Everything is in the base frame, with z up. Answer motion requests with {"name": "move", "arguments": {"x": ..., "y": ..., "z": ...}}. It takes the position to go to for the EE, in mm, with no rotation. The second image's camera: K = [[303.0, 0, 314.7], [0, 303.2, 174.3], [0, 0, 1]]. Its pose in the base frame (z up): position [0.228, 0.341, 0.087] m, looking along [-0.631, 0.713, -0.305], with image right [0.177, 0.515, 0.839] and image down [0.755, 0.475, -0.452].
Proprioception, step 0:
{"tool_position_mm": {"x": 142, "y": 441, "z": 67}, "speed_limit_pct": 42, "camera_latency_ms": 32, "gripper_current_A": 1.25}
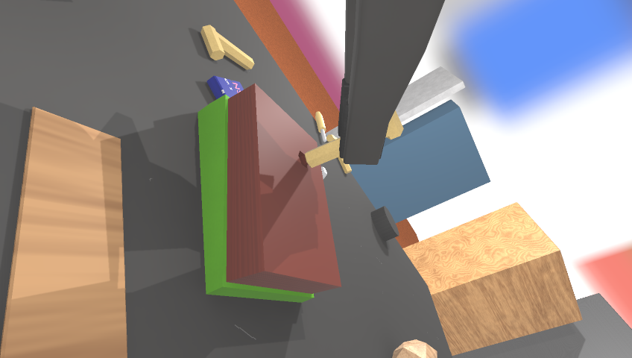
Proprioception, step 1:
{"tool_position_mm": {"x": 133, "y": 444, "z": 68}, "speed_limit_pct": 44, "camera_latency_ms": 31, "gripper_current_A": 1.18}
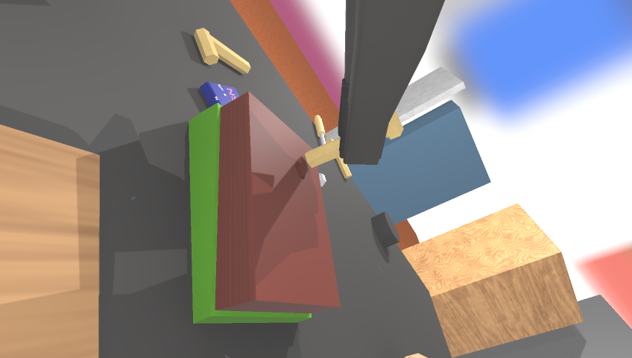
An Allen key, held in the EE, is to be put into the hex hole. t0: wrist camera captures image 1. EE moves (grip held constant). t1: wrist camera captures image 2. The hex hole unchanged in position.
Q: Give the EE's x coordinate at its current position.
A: 133 mm
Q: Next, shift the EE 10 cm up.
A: {"name": "move", "arguments": {"x": 133, "y": 444, "z": 168}}
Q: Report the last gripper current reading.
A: 1.18 A
